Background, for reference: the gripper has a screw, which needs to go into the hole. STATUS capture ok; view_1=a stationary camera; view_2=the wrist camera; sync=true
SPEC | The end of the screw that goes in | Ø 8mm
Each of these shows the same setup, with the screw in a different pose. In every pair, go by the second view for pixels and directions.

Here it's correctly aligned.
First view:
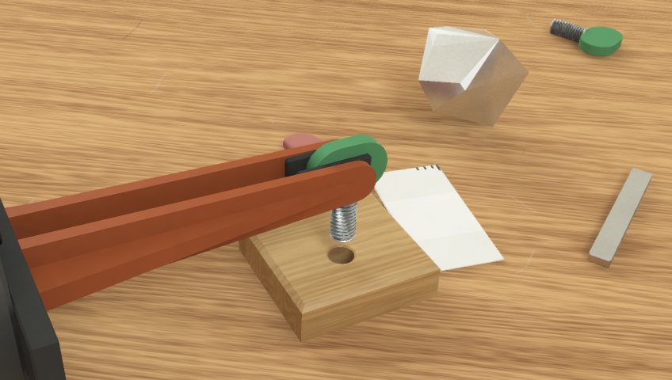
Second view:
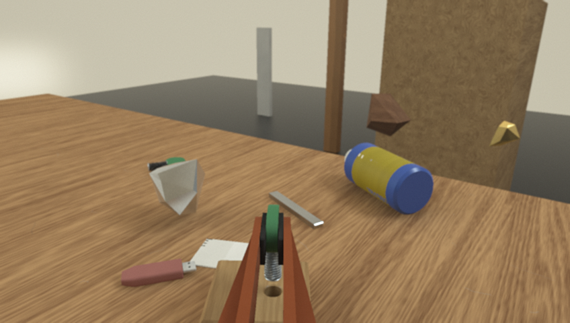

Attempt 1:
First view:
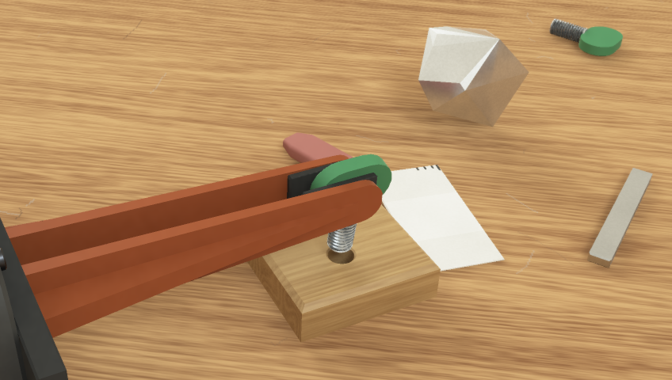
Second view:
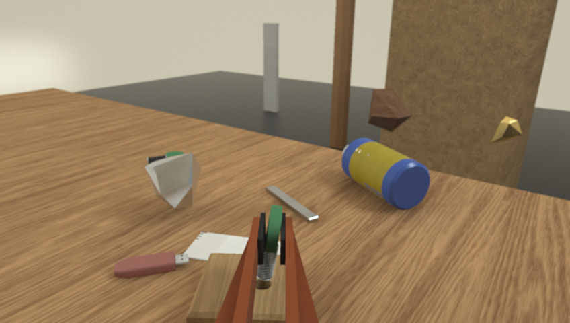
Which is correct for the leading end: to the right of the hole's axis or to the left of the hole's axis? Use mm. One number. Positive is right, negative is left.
0.7
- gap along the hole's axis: 5.2 mm

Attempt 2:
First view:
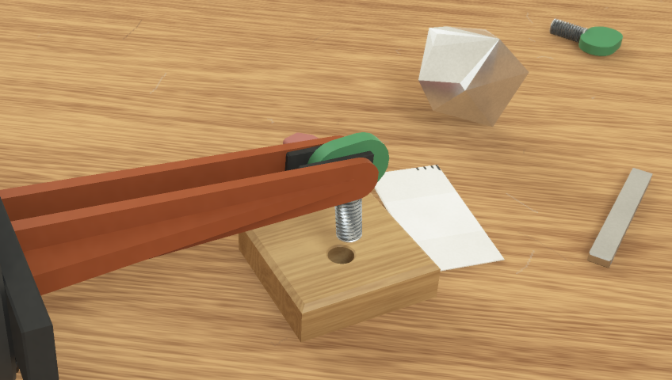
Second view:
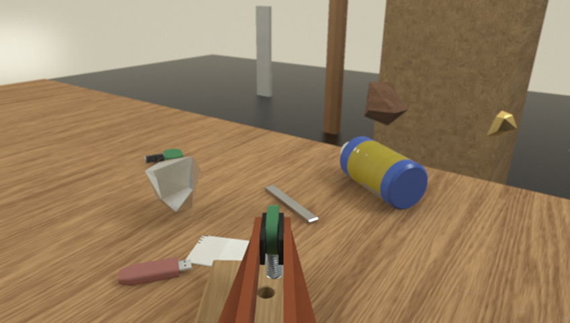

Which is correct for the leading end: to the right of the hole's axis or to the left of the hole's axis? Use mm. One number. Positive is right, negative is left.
3.9
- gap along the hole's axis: 10.4 mm
